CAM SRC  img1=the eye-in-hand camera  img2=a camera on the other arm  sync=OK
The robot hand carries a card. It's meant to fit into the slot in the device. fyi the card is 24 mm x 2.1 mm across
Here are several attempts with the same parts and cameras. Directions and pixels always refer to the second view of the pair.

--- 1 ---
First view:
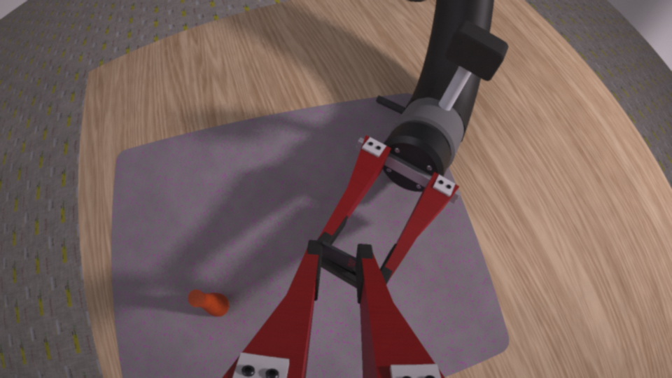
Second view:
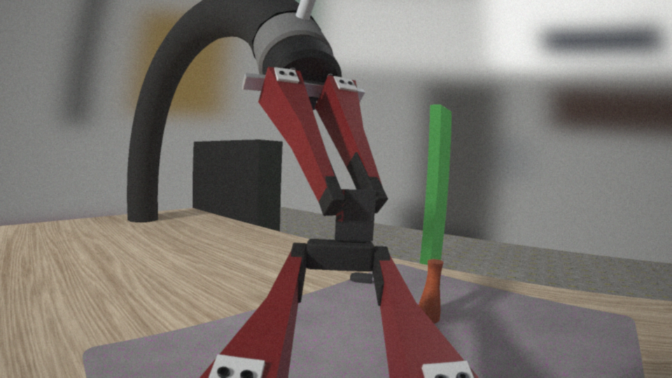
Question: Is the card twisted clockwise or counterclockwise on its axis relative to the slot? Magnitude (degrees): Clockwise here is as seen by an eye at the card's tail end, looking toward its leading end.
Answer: 3° counterclockwise
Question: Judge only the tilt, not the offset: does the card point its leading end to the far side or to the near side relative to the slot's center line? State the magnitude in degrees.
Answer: 0°
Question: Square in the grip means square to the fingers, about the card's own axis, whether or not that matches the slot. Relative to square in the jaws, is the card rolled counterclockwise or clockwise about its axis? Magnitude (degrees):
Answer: 24° clockwise
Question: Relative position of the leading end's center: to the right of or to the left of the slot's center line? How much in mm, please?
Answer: 4.3 mm right
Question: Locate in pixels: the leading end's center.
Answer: (353, 240)
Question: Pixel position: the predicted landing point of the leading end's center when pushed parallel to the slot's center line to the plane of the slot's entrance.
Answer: (353, 242)
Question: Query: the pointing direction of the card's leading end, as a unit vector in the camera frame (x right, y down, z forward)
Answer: [-0.05, 0.99, 0.10]

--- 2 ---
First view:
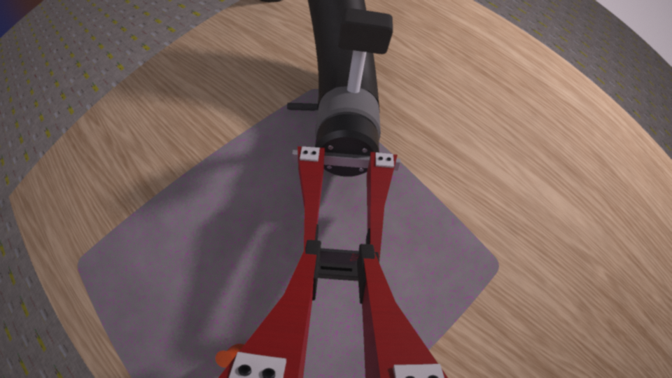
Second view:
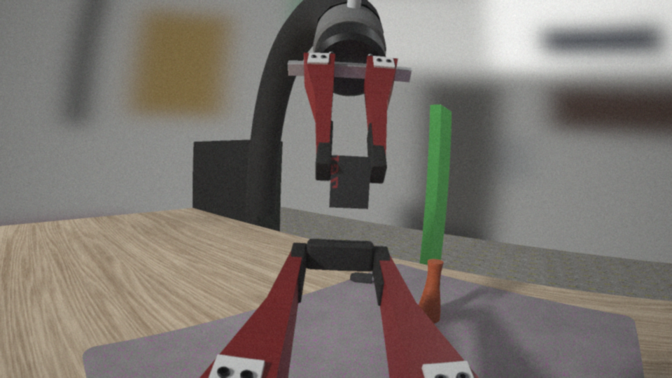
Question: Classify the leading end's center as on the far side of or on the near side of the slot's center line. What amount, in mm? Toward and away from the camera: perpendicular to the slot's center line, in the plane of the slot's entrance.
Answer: 0.0 mm
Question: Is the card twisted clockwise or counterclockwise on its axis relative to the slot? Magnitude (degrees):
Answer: 0°
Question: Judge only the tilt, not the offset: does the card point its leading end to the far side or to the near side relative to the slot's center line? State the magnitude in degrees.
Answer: 0°
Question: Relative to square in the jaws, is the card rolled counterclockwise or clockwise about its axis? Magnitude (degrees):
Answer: 0°
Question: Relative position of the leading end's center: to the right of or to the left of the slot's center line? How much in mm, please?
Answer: 0.0 mm
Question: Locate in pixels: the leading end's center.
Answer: (348, 208)
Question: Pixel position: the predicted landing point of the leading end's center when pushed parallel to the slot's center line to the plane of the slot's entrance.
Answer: (346, 242)
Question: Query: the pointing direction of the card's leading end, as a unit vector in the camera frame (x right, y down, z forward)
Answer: [-0.05, 0.99, 0.10]

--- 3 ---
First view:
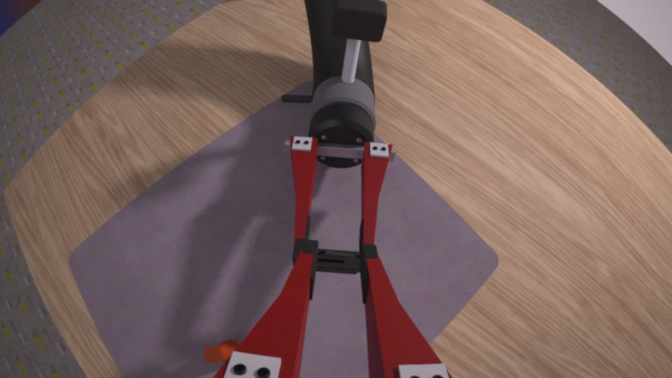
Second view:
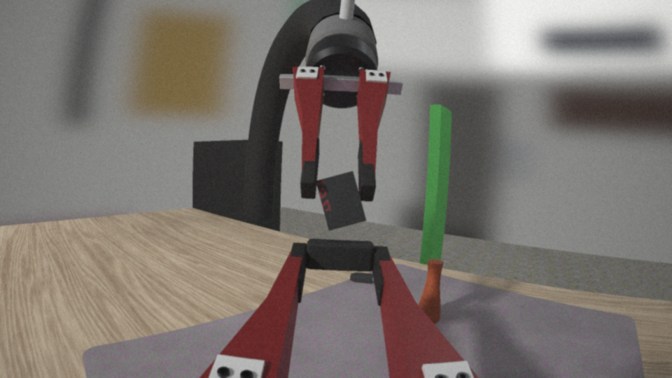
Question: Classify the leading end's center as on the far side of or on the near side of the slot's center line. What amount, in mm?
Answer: 0.2 mm to the near side
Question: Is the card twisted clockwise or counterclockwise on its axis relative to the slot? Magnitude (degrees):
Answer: 0°
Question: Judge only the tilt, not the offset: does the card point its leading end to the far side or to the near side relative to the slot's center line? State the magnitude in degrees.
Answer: 8° to the near side
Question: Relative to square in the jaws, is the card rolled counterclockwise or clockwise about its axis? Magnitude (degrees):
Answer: 1° clockwise
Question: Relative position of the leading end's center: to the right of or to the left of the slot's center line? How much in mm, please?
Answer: 0.0 mm
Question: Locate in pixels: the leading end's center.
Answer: (347, 225)
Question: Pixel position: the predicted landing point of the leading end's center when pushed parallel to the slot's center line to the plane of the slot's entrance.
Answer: (346, 242)
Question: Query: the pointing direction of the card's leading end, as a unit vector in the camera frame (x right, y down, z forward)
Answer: [0.26, 0.96, -0.05]

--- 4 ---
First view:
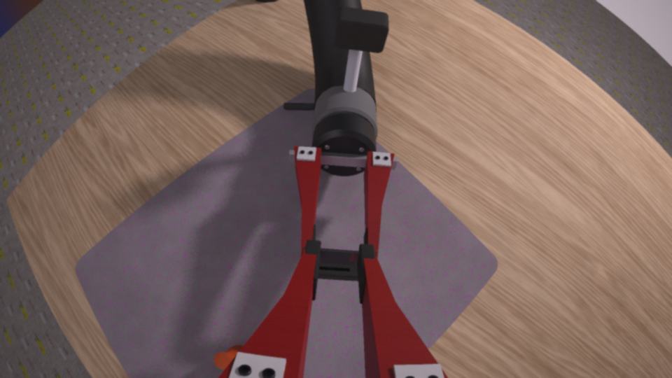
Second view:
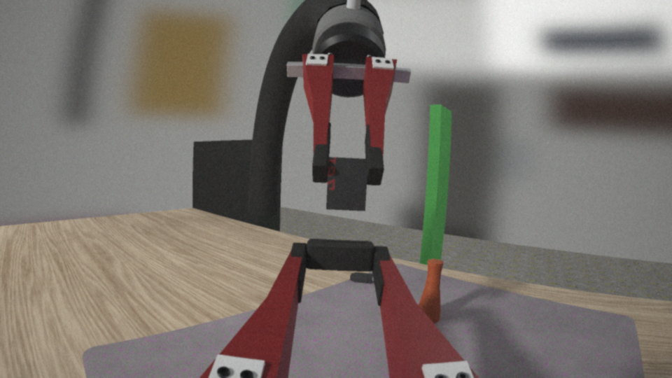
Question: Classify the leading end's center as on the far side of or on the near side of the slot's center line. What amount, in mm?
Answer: 0.6 mm to the near side
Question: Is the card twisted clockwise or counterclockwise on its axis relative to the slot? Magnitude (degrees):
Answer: 1° clockwise
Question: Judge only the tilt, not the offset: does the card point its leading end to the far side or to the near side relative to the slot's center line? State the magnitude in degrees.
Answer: 0°
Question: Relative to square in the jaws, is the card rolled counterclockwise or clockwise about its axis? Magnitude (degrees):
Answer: 0°
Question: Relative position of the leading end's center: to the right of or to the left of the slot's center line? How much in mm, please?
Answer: 1.8 mm left
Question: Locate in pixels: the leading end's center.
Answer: (345, 210)
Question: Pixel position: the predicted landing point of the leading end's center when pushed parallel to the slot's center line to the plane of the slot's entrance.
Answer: (343, 242)
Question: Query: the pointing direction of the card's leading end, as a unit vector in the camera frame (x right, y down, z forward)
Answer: [-0.05, 0.99, 0.10]
